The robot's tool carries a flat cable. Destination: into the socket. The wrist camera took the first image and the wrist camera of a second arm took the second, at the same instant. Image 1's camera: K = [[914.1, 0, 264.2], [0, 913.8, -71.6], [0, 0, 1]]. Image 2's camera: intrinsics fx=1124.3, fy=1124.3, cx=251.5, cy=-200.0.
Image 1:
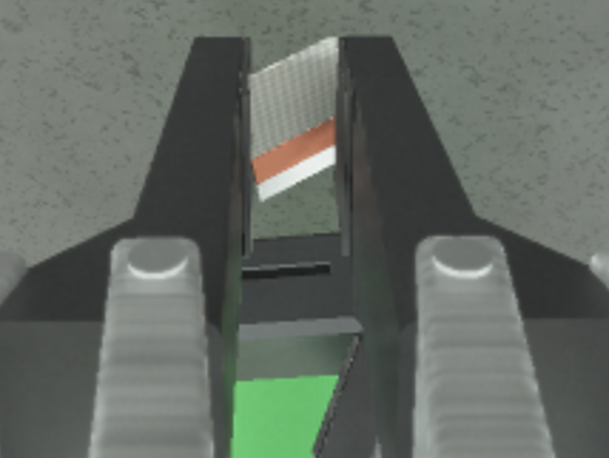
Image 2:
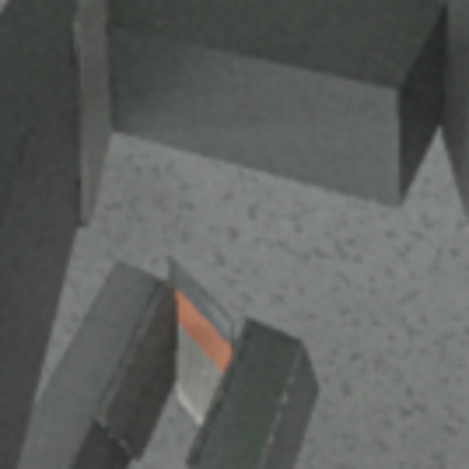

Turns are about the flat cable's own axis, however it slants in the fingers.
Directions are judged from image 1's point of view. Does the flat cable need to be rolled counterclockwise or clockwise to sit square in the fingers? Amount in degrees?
clockwise, 27°
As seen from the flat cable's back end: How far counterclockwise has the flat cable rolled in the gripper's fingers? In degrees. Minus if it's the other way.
27
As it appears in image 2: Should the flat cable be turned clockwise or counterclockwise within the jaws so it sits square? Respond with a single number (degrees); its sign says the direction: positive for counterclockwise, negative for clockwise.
27
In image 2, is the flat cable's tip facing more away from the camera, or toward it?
toward
